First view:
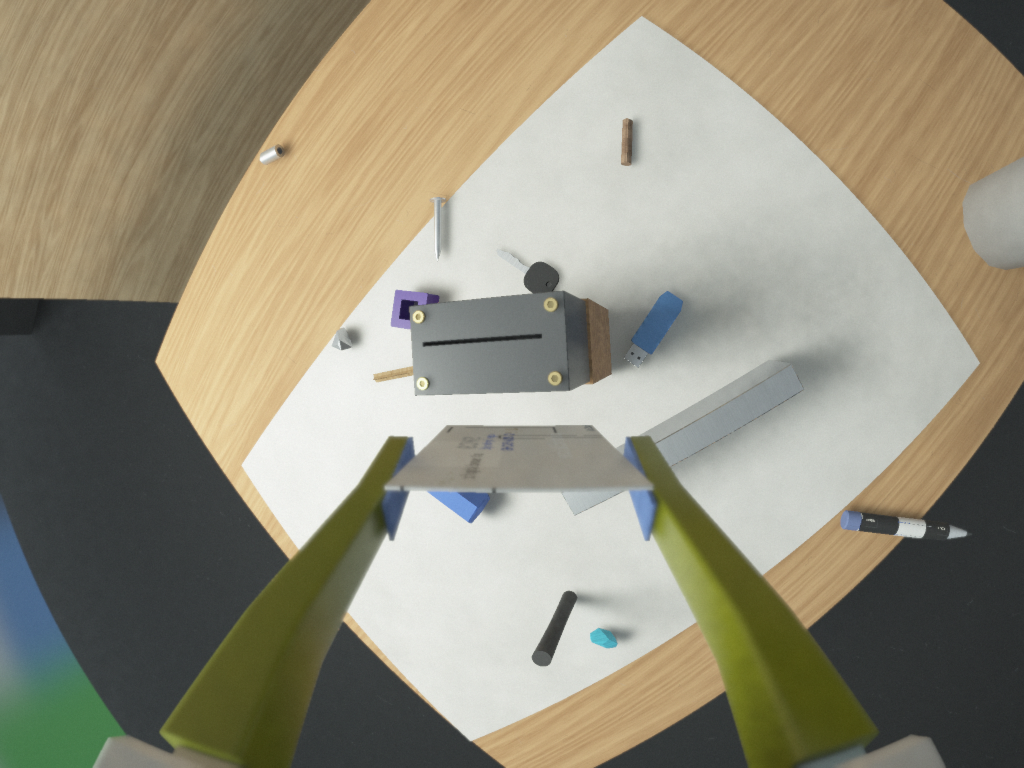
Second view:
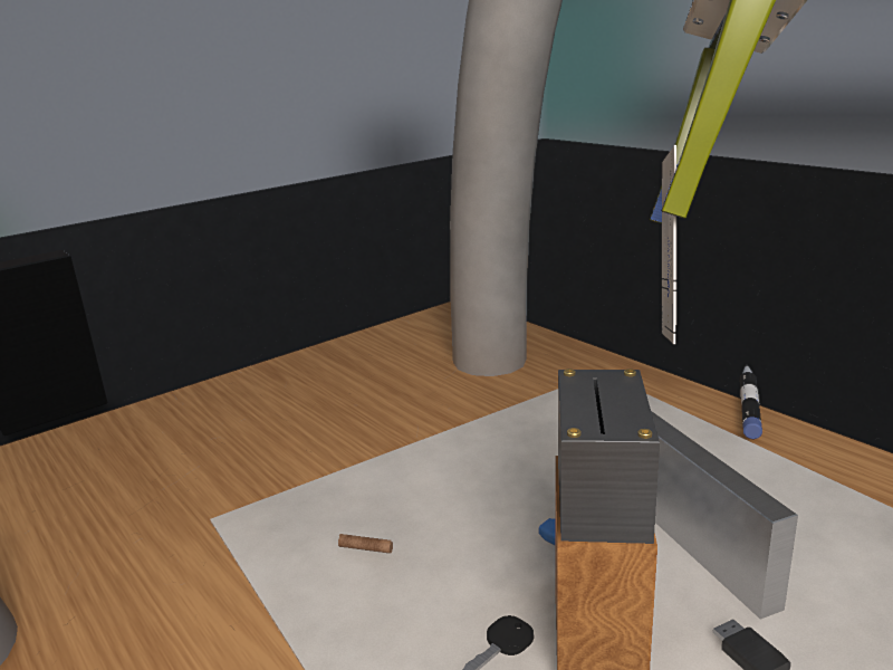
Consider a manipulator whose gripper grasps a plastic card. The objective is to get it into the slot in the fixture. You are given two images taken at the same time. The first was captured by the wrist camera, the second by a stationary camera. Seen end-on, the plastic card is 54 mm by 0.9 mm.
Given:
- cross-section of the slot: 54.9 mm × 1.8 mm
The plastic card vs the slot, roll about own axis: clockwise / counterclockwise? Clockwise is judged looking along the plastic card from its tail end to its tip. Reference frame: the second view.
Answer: clockwise
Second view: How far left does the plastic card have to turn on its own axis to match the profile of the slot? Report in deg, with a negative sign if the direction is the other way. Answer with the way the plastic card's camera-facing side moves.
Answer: -3
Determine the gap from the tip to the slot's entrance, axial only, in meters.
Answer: 0.0232 m
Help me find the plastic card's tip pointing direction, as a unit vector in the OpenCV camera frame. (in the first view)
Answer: [0.00, -0.05, 1.00]
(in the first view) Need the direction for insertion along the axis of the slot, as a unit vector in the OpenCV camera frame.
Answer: [0.30, -0.07, 0.95]
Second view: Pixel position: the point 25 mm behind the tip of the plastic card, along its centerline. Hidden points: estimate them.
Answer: (668, 285)
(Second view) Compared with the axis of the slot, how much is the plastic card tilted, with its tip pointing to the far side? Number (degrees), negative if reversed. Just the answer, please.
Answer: -17
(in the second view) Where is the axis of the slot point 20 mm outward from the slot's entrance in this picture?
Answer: (599, 364)
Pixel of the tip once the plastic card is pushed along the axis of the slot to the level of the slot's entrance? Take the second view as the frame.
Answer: (665, 382)
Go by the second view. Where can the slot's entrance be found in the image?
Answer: (598, 404)
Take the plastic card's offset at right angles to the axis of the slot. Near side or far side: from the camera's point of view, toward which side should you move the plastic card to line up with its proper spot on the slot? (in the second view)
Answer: Near side
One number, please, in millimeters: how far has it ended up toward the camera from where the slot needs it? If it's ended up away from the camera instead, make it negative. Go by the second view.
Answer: -27.1 mm
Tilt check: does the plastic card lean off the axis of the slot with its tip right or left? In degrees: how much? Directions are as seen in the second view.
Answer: right, 2°
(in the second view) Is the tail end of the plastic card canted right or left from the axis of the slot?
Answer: left
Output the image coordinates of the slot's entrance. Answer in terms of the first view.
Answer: (479, 340)
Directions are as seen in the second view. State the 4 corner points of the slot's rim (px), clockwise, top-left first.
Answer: (593, 378), (596, 378), (604, 433), (600, 433)
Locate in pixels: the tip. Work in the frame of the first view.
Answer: (519, 426)
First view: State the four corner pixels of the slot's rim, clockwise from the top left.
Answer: (424, 342), (540, 333), (540, 338), (424, 346)
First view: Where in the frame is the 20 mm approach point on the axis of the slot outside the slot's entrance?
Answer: (460, 339)
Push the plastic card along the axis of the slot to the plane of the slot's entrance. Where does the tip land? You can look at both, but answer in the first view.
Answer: (536, 417)
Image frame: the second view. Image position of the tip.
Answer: (668, 338)
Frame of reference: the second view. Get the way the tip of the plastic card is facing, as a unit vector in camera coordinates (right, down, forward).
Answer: [0.02, 1.00, 0.09]
